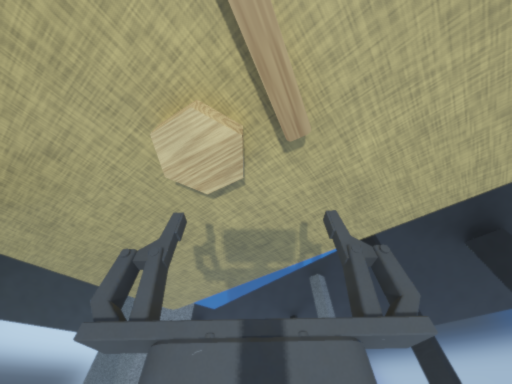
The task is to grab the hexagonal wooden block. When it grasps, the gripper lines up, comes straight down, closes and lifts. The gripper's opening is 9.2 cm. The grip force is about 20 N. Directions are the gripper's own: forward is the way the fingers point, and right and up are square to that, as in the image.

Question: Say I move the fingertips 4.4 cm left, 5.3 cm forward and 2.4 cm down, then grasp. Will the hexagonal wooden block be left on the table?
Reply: Yes.

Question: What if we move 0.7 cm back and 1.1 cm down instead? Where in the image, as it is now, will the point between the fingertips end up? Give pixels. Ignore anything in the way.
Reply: [255, 235]

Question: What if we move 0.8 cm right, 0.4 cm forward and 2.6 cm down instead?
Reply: [265, 234]

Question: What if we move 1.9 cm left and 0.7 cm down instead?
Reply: [228, 222]

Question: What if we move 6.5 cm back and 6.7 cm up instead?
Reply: [255, 234]

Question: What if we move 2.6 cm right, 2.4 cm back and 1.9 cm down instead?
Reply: [295, 263]

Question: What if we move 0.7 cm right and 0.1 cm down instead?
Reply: [265, 216]

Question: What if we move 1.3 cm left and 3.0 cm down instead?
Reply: [238, 243]
